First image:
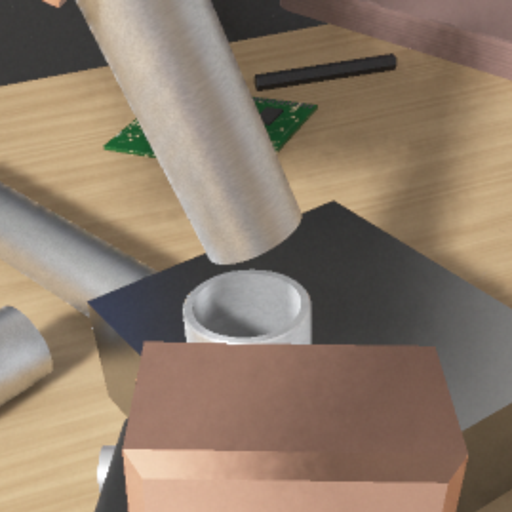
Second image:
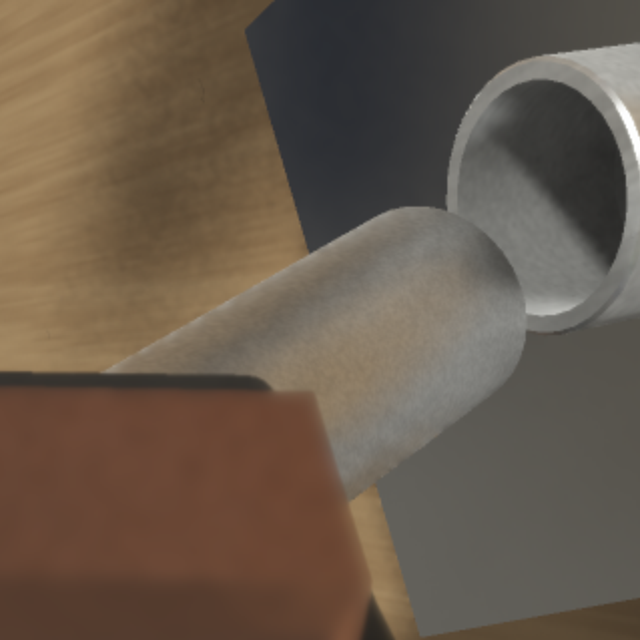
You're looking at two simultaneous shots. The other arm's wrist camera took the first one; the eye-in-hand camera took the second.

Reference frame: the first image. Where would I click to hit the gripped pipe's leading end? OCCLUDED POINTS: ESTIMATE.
(254, 234)
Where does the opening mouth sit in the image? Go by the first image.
(246, 304)
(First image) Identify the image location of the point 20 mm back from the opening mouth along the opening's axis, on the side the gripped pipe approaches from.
(240, 216)
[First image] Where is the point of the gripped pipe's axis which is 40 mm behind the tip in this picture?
(162, 40)
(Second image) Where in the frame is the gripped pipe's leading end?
(426, 310)
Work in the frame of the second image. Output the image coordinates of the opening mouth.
(536, 200)
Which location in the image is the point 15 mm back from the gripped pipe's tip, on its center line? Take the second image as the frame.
(341, 366)
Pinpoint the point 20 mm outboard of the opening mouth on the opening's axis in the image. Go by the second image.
(367, 230)
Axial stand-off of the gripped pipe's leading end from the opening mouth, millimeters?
10 mm
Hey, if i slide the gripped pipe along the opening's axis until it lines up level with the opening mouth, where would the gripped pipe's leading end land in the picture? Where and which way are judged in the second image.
(506, 294)
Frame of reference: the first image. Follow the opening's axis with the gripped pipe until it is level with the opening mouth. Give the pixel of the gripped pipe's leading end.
(256, 276)
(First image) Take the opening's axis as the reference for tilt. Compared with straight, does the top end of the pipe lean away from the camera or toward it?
away
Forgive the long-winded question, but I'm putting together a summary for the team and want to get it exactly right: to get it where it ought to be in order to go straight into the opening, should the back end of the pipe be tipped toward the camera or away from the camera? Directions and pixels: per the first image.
Toward
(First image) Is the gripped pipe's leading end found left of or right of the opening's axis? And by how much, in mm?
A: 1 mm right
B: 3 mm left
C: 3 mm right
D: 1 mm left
C
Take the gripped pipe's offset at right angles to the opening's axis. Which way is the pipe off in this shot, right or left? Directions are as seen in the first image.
It's off to the right.
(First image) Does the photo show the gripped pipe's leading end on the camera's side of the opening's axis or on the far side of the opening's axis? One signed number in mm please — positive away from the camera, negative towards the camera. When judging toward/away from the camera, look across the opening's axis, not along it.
10
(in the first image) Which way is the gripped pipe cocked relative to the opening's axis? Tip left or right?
Right
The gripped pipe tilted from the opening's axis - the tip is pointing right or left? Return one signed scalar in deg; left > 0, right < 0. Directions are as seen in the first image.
-21
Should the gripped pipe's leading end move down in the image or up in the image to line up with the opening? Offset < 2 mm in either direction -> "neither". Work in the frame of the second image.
Up
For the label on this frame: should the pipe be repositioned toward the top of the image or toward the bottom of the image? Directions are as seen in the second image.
Top
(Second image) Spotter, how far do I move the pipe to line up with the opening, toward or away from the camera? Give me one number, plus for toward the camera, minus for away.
+6 mm
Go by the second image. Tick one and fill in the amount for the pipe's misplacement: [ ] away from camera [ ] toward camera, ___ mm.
Away from camera, 6 mm
